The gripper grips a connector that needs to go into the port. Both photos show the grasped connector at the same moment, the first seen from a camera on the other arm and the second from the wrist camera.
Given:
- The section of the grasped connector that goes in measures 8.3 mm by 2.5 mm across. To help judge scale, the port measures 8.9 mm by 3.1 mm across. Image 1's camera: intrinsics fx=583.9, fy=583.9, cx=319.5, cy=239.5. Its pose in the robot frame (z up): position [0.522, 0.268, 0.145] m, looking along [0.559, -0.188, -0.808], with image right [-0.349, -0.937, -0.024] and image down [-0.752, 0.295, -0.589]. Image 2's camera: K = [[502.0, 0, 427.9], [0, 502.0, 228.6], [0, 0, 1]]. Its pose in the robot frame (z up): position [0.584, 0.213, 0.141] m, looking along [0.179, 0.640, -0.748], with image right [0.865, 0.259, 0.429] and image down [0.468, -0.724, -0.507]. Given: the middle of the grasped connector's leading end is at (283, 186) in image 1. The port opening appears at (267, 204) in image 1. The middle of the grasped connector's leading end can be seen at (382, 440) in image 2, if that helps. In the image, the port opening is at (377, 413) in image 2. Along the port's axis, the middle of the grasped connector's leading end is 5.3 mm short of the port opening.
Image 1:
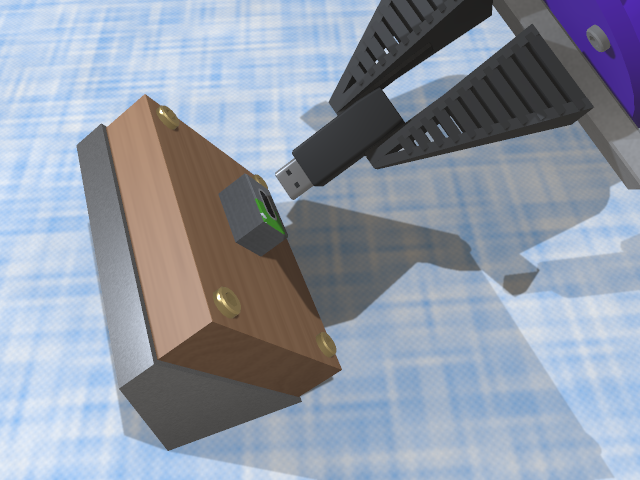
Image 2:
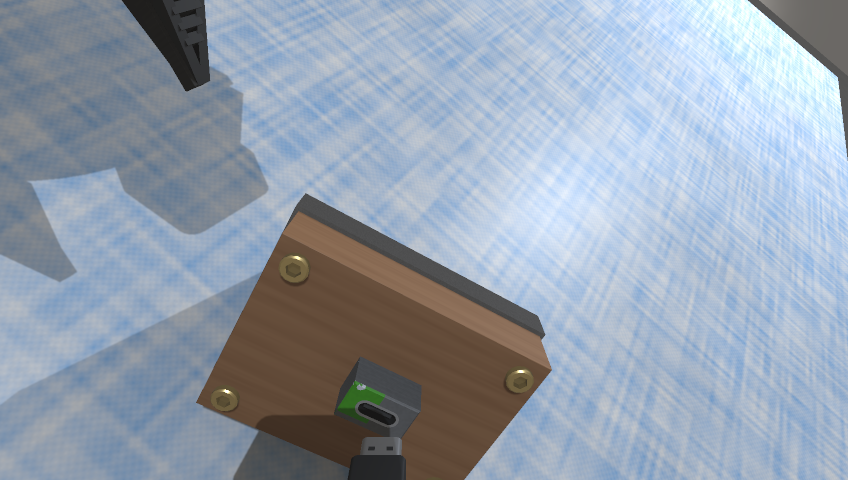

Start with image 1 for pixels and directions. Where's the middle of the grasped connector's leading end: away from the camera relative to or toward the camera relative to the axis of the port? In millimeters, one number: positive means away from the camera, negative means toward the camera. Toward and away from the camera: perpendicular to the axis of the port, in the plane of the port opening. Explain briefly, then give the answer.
Image 1: tip at (283, 186), port at (267, 204)
Image 2: tip at (382, 440), port at (377, 413)
Let g be the gap along the axis, d the offset away from image 1's camera, and s the offset downward in image 1
s ≈ -1.0 mm
In image 1 it looks 5.8 mm out along the axis: 0.96 g + 0.29 d = 5.8
In image 2 it looks 5.1 mm out along the axis: 0.66 g + 0.7 d + 0.25 s = 5.1
Solving: g = 5.2 mm, d = 2.7 mm
Final answer: 2.7
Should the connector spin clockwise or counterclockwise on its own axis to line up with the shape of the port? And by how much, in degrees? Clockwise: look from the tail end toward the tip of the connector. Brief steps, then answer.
Across its tip, its midline runs from (274, 173) to (293, 200)
Matched to the port, that would run from (278, 175) to (289, 198)
So it's rolled about 30° counterclockwise
Final answer: 30 degrees clockwise
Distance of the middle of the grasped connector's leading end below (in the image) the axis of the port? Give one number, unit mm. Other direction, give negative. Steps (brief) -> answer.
Tip at (283, 186), port at (267, 204)
Gap along the axis ≈ 5.3 mm
Pushed straight in, it lands at (267, 199)
Its miss has a component of 4.1 px up in the image
Scale that way ≈ 4.09 px/mm
Offset = 4.1 / 4.09 = 1.0 mm
Final answer: -1.0
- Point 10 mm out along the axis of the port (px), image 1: (299, 180)
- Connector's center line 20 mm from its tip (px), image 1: (349, 137)
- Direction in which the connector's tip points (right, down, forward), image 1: [-0.79, 0.56, 0.26]
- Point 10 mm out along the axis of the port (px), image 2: (372, 449)
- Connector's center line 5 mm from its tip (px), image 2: (380, 459)
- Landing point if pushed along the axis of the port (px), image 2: (384, 422)
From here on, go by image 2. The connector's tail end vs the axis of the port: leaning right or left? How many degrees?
0 degrees
